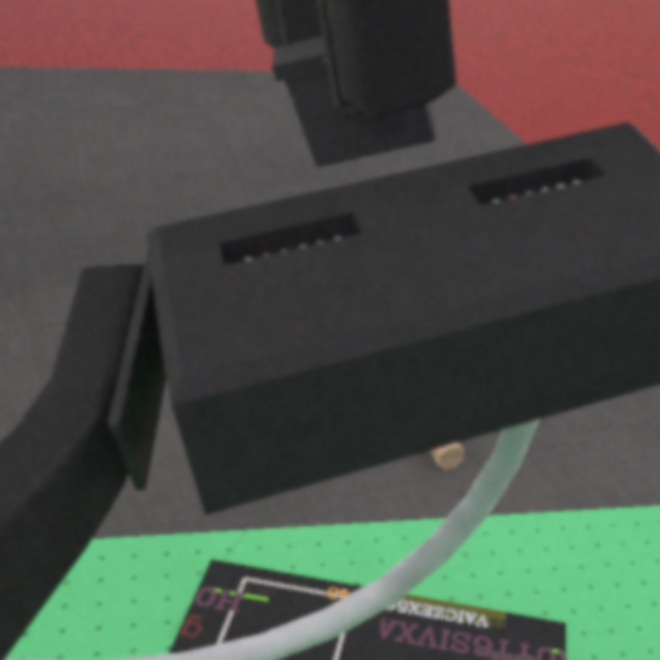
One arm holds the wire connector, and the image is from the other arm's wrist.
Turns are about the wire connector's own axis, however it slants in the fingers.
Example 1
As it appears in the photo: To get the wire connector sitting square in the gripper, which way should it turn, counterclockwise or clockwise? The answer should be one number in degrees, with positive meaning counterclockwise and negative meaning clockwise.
+30
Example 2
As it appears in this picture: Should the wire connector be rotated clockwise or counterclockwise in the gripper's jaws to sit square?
Counterclockwise
